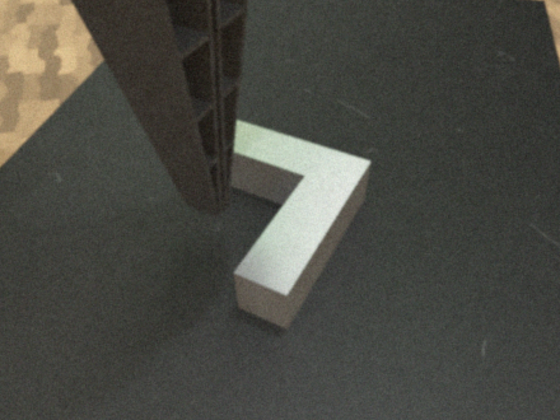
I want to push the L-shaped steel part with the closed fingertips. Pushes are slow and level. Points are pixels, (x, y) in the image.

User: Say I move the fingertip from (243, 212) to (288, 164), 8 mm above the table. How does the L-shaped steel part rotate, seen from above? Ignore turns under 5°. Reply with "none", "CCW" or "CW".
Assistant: CW
